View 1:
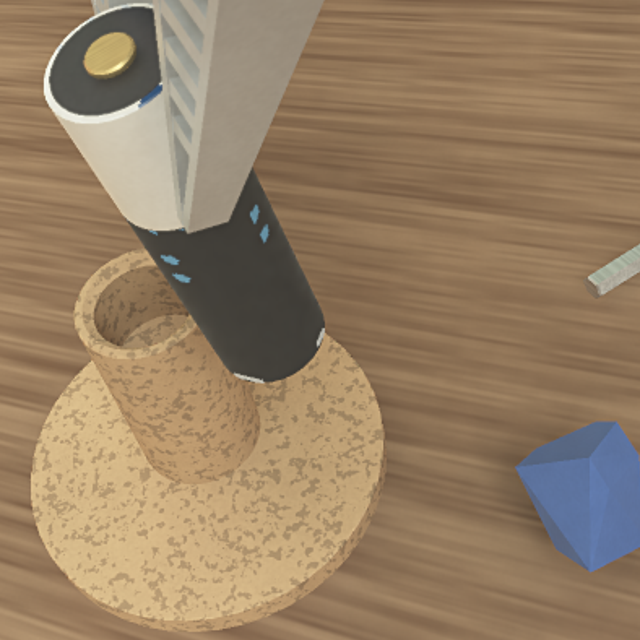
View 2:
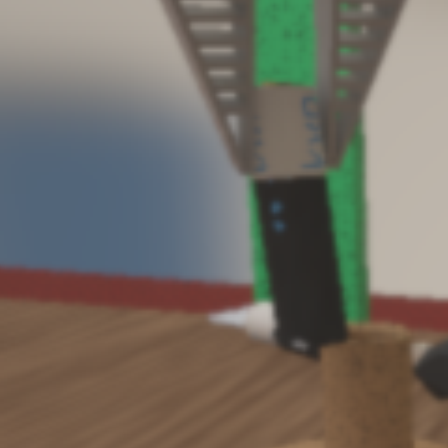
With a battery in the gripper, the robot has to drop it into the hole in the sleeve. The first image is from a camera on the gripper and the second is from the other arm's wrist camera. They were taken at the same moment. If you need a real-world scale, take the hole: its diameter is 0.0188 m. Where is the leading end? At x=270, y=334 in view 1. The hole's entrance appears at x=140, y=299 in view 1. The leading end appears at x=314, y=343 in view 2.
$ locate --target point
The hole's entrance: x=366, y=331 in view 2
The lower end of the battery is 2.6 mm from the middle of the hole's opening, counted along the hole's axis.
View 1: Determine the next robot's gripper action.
Swing the battery's upper end 7° right and 4° to the far side, pivoting on its leading end. Move the battery 18.5 mm left and 20.3 mm to the far side. Then push it straight in.
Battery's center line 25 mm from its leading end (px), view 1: x=222, y=249
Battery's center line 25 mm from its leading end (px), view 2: x=300, y=248
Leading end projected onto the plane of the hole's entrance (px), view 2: x=314, y=353
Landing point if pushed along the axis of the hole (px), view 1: x=273, y=343
